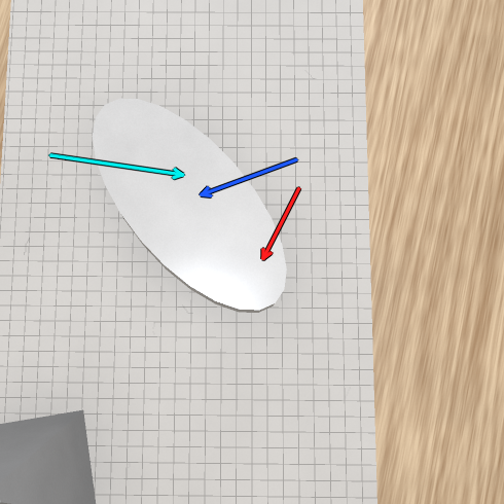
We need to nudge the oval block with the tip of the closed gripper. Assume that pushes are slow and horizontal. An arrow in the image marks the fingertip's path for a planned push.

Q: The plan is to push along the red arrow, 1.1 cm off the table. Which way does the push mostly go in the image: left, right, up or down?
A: down

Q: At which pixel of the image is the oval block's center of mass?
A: [188, 204]

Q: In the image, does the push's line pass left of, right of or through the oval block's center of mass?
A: Right of it

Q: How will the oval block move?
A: It slides, and turns clockwise by about 15° (seen from above).
